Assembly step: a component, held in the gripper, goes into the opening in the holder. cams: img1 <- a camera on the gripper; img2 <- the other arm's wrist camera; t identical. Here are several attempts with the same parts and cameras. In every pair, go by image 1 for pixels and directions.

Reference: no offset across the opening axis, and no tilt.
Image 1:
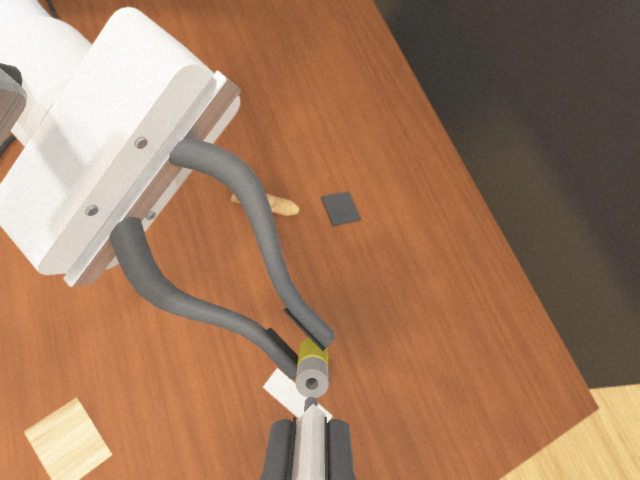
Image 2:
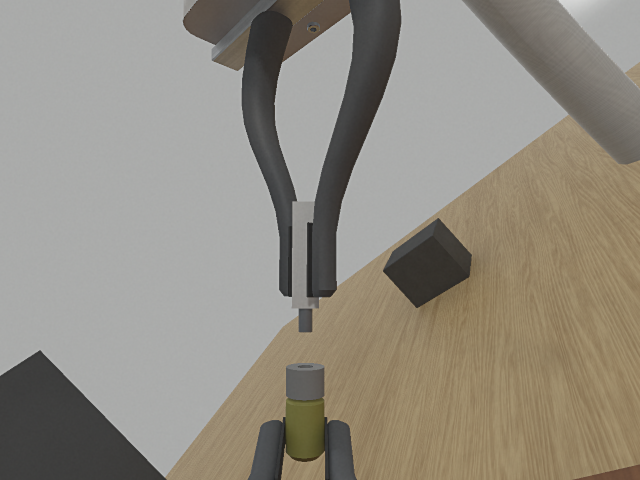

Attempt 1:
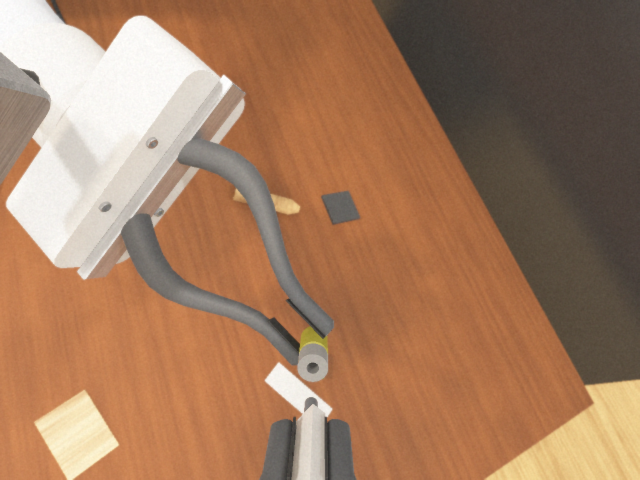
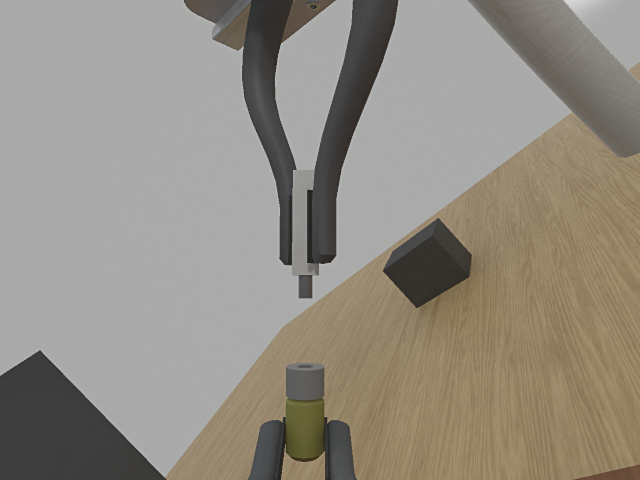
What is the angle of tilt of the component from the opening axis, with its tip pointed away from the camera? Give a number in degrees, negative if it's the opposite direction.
0.0
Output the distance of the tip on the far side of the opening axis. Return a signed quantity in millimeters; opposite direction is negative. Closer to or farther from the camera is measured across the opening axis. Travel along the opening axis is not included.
0.0
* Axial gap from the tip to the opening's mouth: 19.3 mm

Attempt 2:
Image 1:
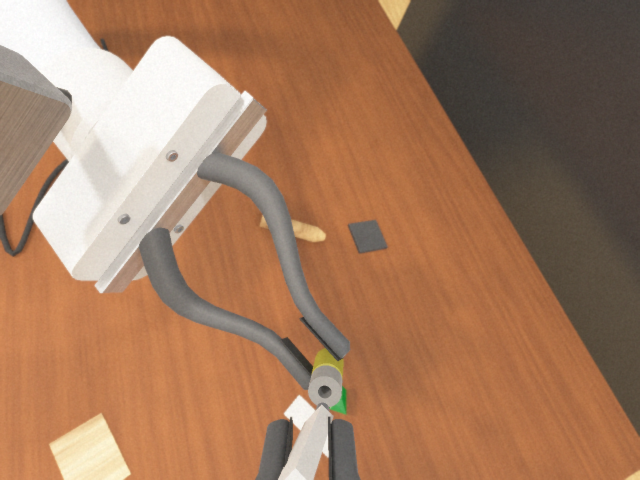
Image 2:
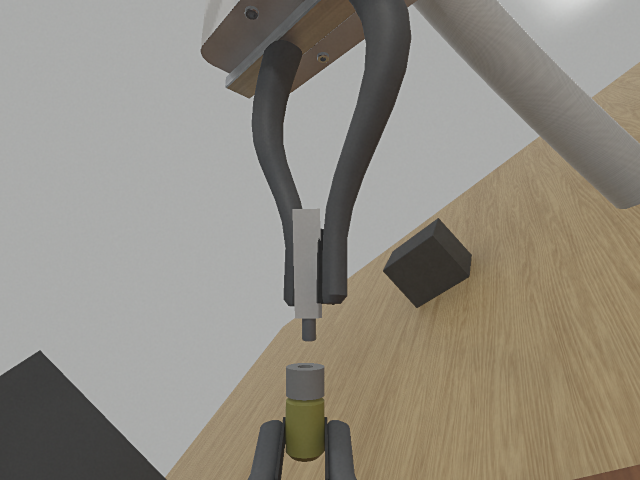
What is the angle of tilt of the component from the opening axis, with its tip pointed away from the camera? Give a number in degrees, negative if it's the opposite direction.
5.7
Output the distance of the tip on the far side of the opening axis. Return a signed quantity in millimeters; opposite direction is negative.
1.4
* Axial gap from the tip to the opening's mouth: 7.4 mm
